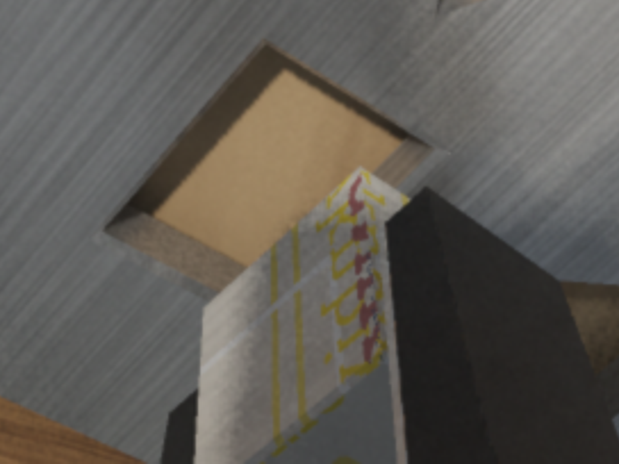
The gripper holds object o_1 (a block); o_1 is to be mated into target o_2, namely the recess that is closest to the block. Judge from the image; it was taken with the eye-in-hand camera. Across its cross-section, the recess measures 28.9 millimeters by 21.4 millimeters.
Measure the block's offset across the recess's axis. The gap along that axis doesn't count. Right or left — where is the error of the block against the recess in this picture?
Right

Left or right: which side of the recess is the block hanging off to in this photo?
right

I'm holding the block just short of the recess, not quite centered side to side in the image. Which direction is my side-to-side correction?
Leftward.

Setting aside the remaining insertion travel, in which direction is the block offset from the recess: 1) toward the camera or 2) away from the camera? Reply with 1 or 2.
2

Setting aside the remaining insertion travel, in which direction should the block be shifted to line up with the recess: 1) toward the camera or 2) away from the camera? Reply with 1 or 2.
1

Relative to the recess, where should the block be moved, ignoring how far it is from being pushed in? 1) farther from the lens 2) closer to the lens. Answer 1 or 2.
2

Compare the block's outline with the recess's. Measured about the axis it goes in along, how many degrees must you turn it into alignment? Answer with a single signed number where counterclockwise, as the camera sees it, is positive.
+3.5 degrees

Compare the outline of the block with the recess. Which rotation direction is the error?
Clockwise

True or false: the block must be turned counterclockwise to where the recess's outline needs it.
True
